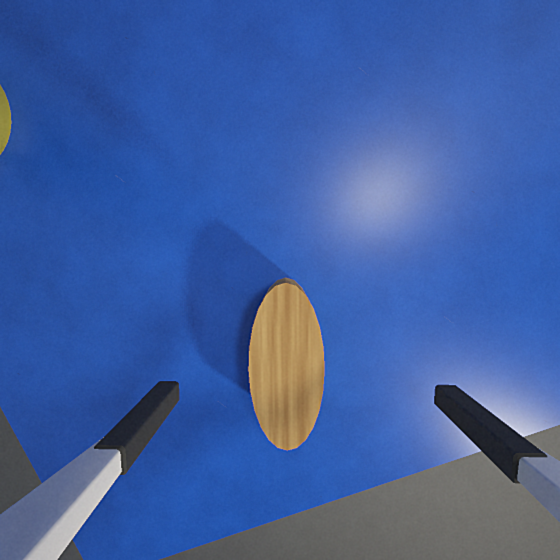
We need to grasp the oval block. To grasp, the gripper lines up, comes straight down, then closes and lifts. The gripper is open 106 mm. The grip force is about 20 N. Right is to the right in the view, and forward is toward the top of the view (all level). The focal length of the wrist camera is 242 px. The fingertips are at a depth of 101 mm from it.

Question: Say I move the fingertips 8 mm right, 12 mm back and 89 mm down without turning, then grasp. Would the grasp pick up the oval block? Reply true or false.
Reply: true

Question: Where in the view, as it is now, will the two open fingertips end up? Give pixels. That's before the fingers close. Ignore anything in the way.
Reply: (238, 341) and (372, 343)
